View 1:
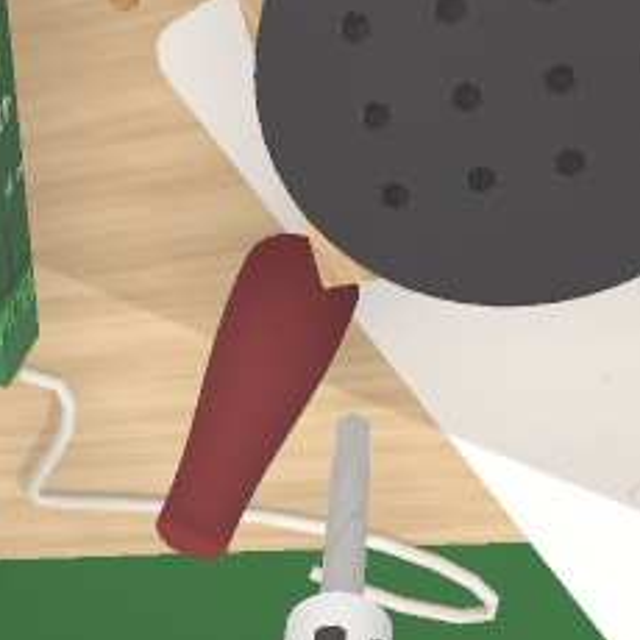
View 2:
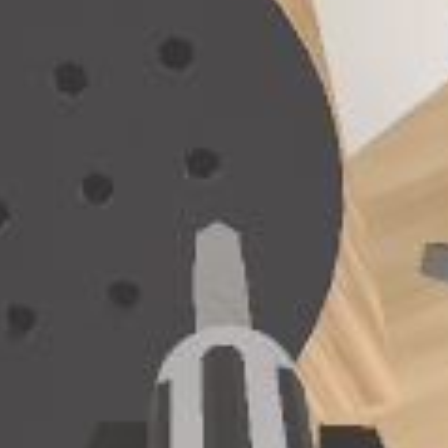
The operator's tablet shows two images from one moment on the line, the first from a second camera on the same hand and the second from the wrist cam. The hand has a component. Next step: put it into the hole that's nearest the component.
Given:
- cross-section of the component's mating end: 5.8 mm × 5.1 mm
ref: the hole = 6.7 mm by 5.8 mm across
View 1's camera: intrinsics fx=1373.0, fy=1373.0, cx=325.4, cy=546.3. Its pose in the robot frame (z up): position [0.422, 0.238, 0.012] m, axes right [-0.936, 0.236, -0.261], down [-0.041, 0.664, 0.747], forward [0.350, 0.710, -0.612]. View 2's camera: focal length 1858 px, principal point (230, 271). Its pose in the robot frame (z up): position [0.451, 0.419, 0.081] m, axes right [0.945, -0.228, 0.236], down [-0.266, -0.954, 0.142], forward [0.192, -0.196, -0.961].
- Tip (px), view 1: (353, 426)
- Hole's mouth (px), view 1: (375, 115)
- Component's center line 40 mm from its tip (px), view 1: (341, 599)
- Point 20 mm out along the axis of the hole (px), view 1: (373, 172)
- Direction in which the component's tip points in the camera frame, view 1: [0.06, -0.64, 0.76]
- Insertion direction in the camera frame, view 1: [0.04, -0.74, 0.68]
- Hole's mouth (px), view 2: (202, 166)
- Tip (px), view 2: (217, 244)
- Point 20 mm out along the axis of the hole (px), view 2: (202, 185)
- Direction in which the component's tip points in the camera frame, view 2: [-0.03, -0.32, 0.95]
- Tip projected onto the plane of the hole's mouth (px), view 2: (213, 146)
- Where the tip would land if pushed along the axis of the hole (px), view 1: (365, 130)
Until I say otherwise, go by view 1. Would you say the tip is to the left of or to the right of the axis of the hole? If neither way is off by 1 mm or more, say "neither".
Left
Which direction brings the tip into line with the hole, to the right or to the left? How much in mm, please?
Right, 1.9 mm
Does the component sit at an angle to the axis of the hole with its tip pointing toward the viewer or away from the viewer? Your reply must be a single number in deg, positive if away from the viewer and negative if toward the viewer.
7
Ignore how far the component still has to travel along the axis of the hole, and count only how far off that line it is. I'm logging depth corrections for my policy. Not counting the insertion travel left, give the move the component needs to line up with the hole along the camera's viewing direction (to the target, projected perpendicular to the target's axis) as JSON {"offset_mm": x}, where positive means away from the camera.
{"offset_mm": -3.3}
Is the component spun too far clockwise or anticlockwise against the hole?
clockwise
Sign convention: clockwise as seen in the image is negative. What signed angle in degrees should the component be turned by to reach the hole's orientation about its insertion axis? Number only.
14
